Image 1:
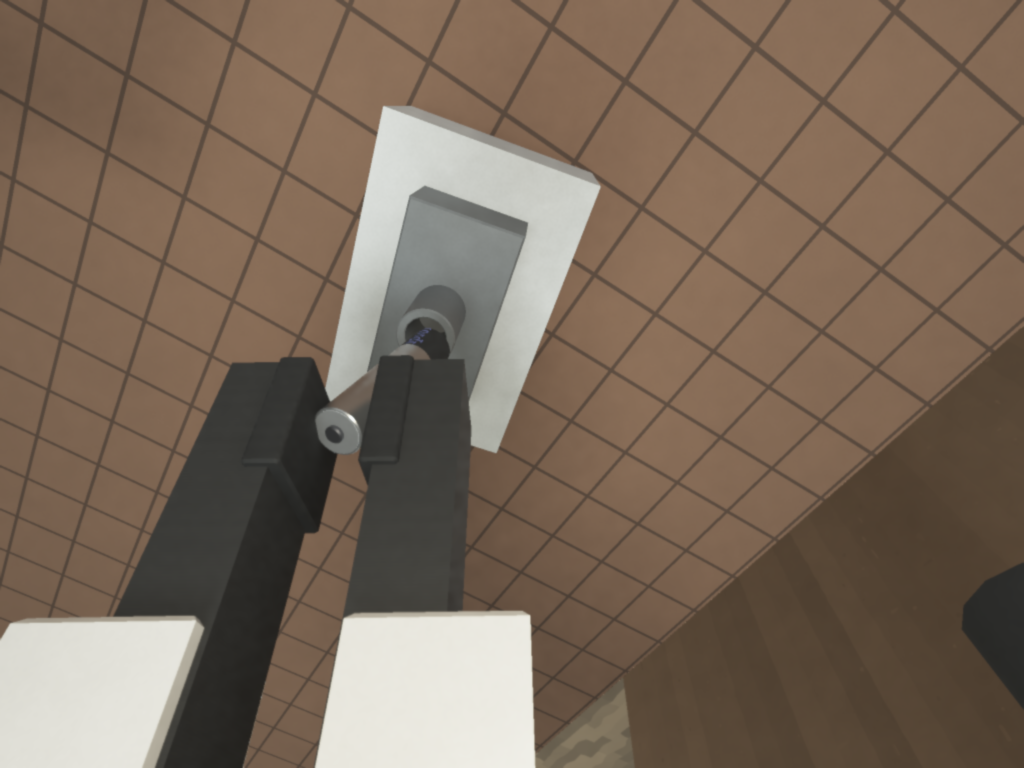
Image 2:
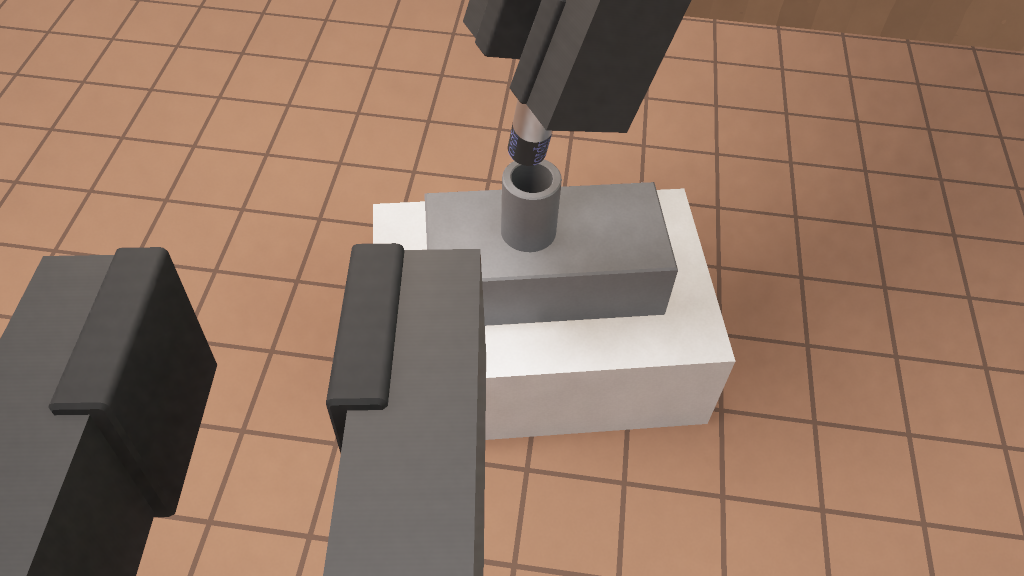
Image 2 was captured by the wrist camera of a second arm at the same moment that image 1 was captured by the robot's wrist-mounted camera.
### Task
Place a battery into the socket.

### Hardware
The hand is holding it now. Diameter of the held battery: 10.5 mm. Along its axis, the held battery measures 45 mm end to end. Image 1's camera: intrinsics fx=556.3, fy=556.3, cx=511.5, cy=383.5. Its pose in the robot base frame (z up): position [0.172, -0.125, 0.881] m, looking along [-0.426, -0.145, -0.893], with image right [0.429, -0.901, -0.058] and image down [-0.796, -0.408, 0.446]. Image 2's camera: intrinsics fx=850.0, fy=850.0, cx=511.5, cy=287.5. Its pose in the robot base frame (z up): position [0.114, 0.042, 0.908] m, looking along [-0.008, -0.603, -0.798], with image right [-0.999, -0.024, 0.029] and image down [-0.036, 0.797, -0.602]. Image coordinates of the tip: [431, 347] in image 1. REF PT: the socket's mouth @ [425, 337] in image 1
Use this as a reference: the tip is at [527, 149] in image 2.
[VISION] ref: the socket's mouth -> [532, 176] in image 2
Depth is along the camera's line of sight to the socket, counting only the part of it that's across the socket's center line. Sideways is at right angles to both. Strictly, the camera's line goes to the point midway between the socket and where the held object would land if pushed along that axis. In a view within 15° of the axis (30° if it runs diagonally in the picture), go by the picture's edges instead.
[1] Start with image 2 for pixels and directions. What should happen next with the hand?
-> Swing the battery's tail end 6 degrees left and 12 degrees away from the camera, pivoting on its tip. Move the battery 0.002 m right and 0.003 m towards the camera. Then slide it straight in.
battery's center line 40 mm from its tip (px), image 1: [347, 422]
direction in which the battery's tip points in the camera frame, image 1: [0.29, -0.43, 0.86]
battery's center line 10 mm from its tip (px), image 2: [532, 128]
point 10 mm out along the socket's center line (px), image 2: [533, 149]
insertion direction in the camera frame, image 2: [-0.03, 0.60, 0.80]
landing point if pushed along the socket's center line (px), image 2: [525, 169]
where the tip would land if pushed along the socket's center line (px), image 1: [436, 336]
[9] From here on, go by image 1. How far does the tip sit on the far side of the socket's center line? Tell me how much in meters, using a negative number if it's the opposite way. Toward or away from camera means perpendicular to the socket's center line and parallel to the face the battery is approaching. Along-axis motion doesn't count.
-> -0.002
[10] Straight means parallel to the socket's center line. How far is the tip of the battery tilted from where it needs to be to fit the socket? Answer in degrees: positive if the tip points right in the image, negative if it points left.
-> +12°
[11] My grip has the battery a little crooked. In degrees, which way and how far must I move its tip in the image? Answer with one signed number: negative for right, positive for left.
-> 12°
